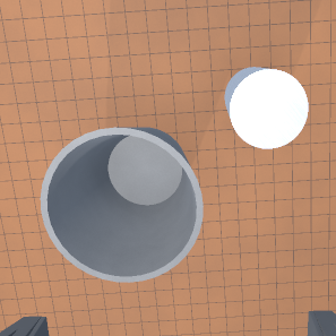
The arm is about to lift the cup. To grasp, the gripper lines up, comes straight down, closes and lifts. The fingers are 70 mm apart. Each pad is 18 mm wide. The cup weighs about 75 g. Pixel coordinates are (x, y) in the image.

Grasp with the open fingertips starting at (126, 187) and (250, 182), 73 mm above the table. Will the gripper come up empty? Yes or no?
No
